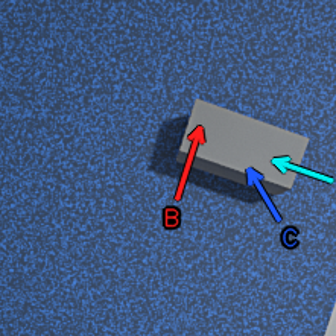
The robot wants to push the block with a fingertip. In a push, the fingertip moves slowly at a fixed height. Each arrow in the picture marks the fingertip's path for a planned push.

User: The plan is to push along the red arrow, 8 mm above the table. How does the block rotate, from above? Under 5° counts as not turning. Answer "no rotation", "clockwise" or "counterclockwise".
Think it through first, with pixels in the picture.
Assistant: The push goes from [177, 198] to [199, 128].
In the picture, it goes mostly up.
The center of mass is at [239, 150].
The push's line passes left of the center of mass.
Pushing up, left of the center of mass, turns it clockwise.
Answer: clockwise
